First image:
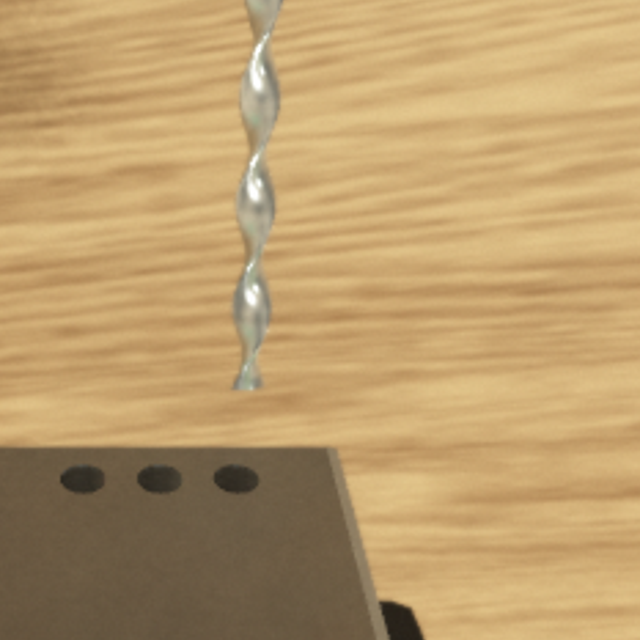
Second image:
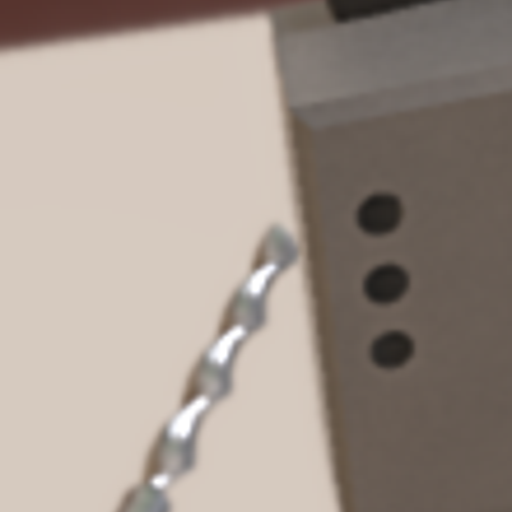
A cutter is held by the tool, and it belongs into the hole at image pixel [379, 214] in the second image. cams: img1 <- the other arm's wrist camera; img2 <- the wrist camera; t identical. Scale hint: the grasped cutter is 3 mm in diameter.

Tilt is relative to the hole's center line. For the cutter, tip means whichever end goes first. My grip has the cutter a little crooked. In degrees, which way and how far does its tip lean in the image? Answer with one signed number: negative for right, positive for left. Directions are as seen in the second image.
-21°
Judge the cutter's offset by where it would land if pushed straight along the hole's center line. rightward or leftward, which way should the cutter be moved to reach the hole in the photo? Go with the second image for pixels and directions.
rightward
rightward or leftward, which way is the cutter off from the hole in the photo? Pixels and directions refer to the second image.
leftward
